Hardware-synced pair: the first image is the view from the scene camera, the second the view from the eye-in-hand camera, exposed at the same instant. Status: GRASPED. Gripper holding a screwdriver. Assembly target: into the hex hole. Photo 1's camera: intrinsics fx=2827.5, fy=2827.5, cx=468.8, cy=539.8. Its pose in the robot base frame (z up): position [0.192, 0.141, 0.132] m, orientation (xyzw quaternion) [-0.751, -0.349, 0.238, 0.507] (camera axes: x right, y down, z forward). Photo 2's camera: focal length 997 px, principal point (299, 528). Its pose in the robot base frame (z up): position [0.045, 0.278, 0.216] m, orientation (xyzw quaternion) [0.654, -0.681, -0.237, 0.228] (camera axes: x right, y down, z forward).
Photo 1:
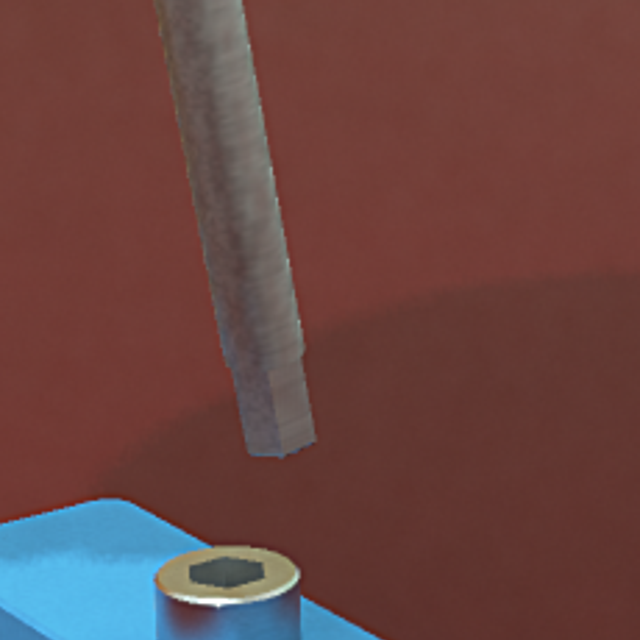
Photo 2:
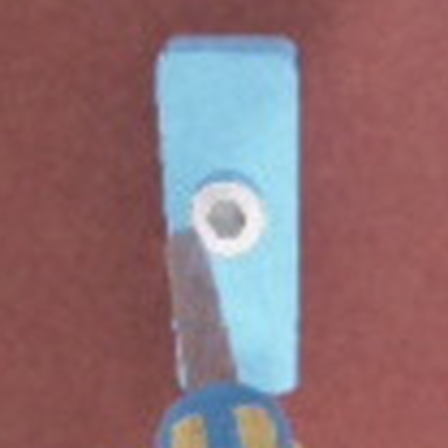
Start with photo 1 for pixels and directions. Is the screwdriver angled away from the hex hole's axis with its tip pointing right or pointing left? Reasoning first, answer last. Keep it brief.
Tip at (281, 443)
30 mm back along its center line: (229, 170)
If it were straight, that would be at (272, 158)
The difference has a component of 43.4 px left
At about 10.16 px/mm, that's 43.4 / 10.16 = 4.3 mm
Its back end leans asin(4.3 / 30) = 8° that way, so its tip points right
Answer: right
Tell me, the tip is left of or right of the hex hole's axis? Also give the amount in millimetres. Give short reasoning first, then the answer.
Tip at (281, 443), hex hole at (226, 572)
Gap along the axis ≈ 12.7 mm
Pushed straight in, it lands at (284, 556)
Its miss has a component of 58.5 px right
Scale that way ≈ 9.64 px/mm
Offset = 58.5 / 9.64 = 6.1 mm
Answer: right, 6.1 mm
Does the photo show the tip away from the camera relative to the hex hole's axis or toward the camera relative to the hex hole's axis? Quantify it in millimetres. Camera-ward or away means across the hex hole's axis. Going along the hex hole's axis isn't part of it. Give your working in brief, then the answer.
Photo 1: tip at (281, 443), hex hole at (226, 572)
Photo 2: tip at (185, 244), hex hole at (226, 220)
Let g be the gap along the axis, d the offset away from photo 1's camera, and s the offset to the right in photo 1
s ≈ 6.1 mm
In photo 1 it looks 13.1 mm out along the axis: 0.92 g + 0.38 d = 13.1
In photo 2 it looks 5.8 mm out along the axis: 0.37 g + 0.86 d - 0.35 s = 5.8
Solving: g = 12.7 mm, d = 3.8 mm
Answer: away, 3.8 mm
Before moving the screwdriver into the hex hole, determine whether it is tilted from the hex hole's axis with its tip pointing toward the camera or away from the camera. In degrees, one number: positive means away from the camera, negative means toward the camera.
5
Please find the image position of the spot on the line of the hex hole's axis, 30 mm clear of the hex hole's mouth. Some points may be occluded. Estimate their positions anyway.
(216, 293)
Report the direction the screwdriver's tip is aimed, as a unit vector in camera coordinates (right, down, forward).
[0.14, 0.88, 0.46]
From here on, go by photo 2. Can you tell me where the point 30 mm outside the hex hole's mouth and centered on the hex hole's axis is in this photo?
(217, 285)
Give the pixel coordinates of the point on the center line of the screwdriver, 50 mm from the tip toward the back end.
(211, 376)
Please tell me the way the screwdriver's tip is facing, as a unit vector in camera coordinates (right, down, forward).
[-0.17, -0.62, 0.77]
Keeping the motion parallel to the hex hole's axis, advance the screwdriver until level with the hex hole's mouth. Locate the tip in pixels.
(191, 219)
